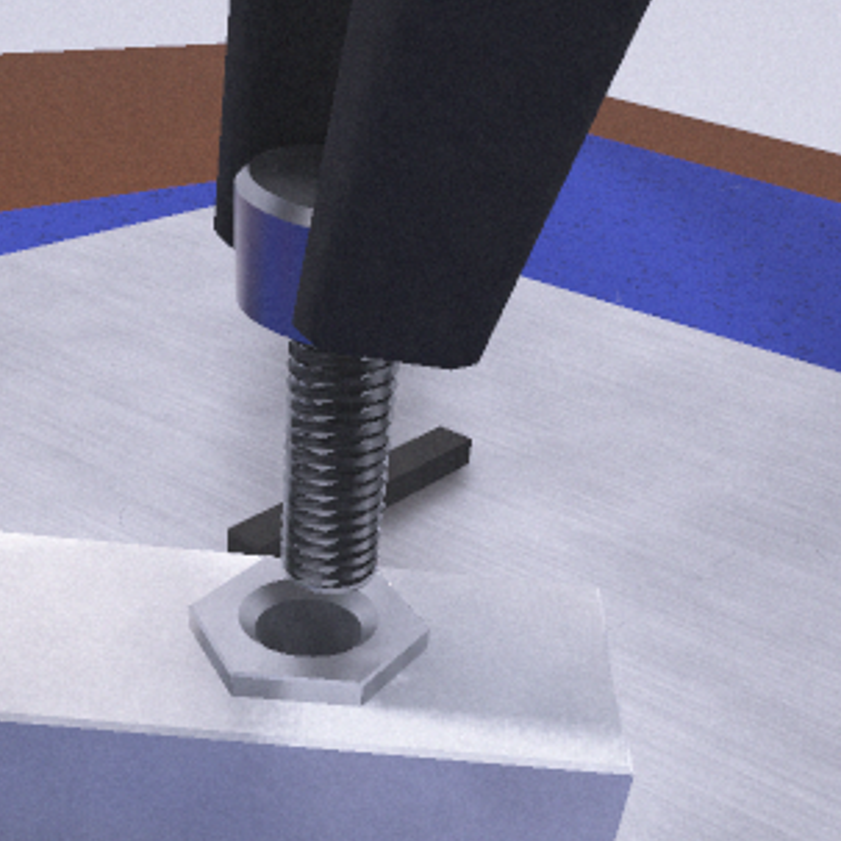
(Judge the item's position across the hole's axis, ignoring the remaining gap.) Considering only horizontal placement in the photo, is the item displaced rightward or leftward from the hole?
It's displaced rightward.
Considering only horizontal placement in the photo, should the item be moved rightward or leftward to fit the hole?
It should be moved leftward.
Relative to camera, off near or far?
Far
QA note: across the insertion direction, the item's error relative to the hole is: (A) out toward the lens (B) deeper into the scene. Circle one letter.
B
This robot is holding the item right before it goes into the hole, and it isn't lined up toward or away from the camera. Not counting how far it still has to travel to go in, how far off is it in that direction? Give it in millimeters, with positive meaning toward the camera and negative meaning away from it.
-2.7 mm
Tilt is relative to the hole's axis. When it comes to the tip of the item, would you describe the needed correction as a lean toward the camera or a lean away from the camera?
Toward
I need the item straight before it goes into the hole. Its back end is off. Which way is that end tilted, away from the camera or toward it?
Toward the camera.
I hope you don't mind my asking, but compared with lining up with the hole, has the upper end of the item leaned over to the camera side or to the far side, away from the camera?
Camera side
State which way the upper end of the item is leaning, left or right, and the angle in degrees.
Right, 2 degrees
